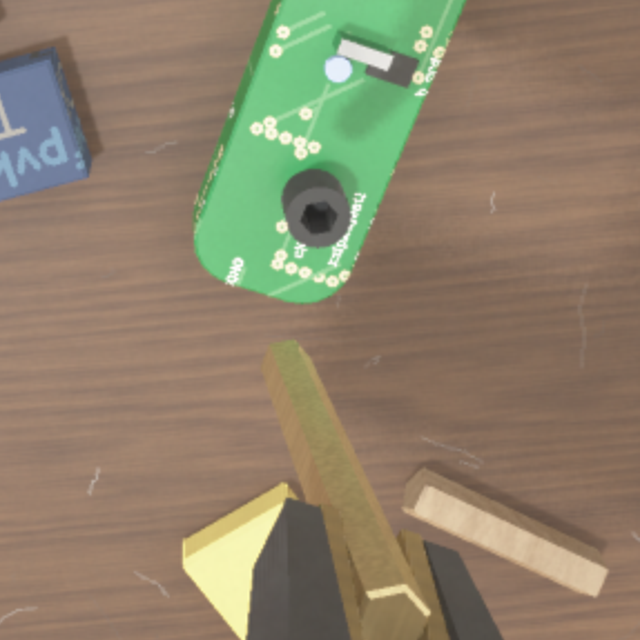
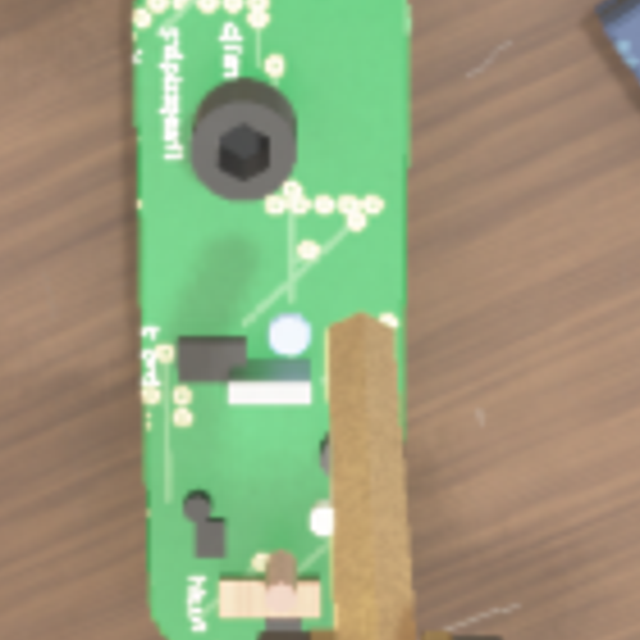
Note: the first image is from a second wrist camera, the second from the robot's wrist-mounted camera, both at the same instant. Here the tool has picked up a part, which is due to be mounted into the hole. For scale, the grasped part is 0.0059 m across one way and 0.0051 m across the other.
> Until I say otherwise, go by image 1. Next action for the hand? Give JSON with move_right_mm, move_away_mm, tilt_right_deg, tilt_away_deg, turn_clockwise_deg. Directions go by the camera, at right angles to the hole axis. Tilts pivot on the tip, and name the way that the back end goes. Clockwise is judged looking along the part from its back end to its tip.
{"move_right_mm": 9.0, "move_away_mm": 5.0, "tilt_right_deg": -5, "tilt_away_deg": 9, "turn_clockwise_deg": -1}
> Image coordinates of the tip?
(284, 361)
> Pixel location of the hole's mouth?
(318, 218)
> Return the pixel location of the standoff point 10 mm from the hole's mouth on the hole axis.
(327, 245)
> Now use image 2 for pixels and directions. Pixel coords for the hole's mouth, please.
(243, 152)
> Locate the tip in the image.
(360, 340)
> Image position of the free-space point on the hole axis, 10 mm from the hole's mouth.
(240, 187)
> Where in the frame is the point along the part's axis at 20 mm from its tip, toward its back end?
(367, 497)
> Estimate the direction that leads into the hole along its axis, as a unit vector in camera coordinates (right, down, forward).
[0.01, -0.34, 0.94]
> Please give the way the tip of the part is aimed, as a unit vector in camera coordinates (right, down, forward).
[0.00, -0.50, 0.87]
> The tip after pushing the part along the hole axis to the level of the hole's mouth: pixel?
(349, 145)
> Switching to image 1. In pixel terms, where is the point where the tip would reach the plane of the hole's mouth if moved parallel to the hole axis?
(256, 202)
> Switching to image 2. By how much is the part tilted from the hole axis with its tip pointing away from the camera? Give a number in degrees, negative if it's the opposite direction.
-10
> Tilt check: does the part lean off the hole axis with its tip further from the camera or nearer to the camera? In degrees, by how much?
10° nearer
